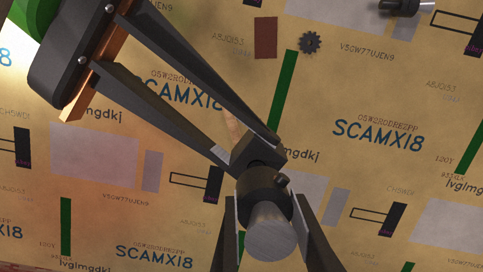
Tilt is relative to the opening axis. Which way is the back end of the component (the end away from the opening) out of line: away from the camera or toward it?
Away from the camera

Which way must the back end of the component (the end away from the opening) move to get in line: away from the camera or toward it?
Toward it

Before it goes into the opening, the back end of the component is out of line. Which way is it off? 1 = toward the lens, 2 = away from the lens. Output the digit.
2

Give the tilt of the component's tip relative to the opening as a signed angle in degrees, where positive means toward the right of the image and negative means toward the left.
-4°

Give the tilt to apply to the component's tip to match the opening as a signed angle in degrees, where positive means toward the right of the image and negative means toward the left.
+4°

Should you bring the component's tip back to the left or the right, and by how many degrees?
The right, 4°
